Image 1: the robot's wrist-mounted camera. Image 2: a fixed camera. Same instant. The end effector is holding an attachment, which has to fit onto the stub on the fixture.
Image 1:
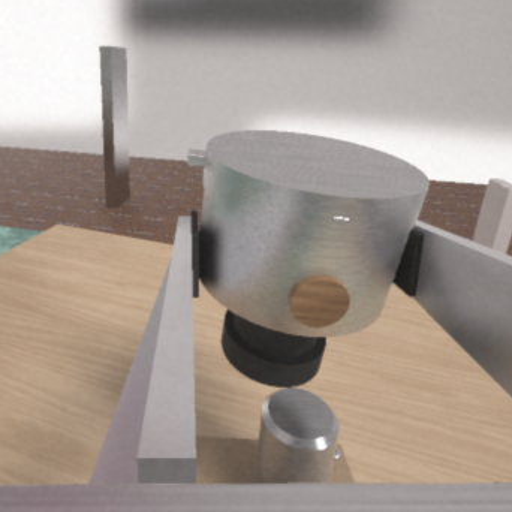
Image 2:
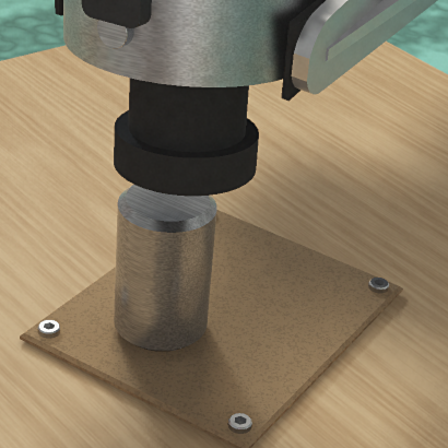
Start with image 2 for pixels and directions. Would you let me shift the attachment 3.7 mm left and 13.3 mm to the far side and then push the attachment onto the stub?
Not yet. Swing the attachment's upper end 6 degrees to the near side, pivoting on its leading end. Then make that move, and push it straight on.
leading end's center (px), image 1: x=269, y=348
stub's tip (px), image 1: x=300, y=411
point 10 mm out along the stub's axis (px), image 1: x=303, y=387
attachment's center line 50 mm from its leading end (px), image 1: x=298, y=216
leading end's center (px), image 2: x=185, y=165
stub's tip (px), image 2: x=167, y=198
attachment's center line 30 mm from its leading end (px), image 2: x=191, y=43
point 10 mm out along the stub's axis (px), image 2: x=169, y=164
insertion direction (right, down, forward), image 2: [-0.10, 0.82, 0.56]
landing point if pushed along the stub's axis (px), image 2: x=180, y=228
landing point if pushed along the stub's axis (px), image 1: x=265, y=389
